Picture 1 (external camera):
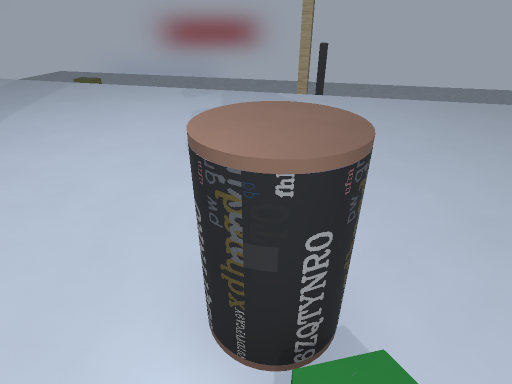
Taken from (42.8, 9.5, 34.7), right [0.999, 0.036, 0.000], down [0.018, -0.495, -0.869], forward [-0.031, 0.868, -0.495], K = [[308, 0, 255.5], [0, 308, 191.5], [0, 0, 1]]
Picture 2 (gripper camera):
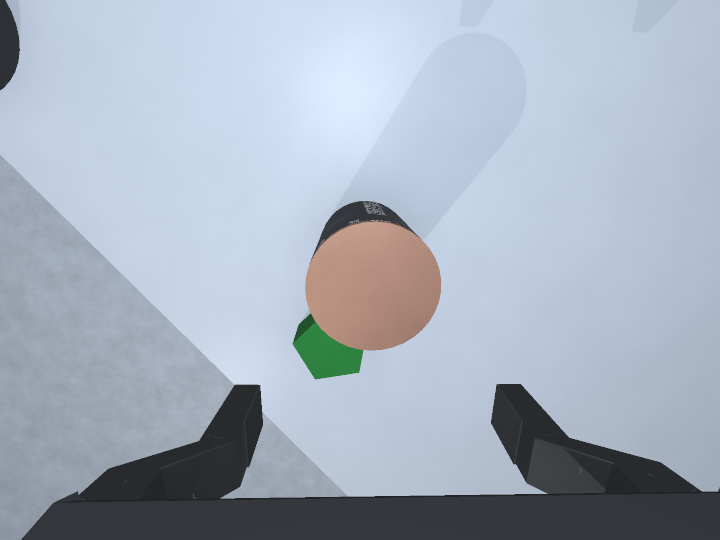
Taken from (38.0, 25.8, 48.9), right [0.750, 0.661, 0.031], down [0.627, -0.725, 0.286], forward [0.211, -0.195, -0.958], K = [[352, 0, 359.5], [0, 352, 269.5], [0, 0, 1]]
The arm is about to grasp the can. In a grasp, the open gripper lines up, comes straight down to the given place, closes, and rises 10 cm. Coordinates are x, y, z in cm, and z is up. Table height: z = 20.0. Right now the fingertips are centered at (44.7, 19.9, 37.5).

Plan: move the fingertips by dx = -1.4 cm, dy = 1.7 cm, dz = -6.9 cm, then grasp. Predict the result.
It's held firmly, and lifts cleanly.

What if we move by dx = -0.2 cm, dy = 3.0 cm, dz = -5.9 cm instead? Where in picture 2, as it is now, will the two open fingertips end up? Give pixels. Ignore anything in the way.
(320, 292) and (488, 293)

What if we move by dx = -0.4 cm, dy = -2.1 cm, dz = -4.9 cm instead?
(253, 366) and (422, 365)

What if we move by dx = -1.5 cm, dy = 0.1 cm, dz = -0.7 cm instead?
(236, 370) and (463, 369)

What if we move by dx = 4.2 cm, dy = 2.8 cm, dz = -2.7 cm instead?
(385, 375) and (574, 375)

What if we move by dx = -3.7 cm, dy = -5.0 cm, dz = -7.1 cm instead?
(187, 346) and (341, 346)

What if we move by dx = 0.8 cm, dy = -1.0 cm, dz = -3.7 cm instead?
(280, 379) and (460, 378)

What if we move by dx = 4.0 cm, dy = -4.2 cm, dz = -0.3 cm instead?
(279, 514) and (481, 510)

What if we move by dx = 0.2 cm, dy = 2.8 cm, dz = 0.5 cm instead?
(310, 365) and (558, 364)
